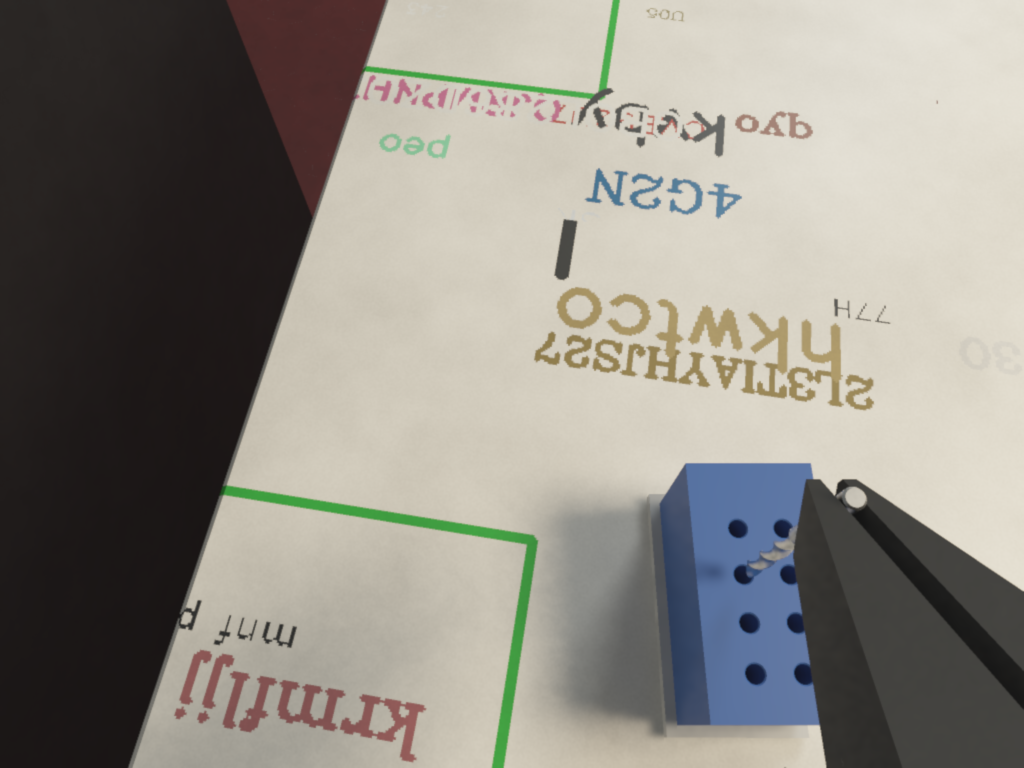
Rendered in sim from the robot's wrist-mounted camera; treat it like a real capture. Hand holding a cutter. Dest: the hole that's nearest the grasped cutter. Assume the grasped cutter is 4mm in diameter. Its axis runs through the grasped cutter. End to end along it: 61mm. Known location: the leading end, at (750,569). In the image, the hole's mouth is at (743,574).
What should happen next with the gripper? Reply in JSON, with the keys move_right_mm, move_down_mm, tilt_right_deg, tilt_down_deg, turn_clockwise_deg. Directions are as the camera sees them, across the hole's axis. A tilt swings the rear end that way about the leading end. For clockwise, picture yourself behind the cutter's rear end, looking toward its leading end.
{"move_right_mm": 0.1, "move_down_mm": 0.1, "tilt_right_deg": 0, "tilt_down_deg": 0, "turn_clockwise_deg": 0}
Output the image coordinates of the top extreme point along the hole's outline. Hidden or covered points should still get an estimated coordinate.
(742,565)
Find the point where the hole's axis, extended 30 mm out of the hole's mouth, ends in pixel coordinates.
(782,548)
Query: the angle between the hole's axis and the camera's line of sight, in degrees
19.3
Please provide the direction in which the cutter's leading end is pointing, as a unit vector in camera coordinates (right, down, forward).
[0.00, 0.42, 0.91]
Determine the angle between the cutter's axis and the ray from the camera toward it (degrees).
20.0
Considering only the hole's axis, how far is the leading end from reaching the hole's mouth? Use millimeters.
7 mm
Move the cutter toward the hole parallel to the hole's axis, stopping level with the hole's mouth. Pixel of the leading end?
(742,574)
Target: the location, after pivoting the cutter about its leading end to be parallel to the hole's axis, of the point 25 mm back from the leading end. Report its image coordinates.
(784,546)
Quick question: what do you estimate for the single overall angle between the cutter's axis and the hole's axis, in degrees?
0.1
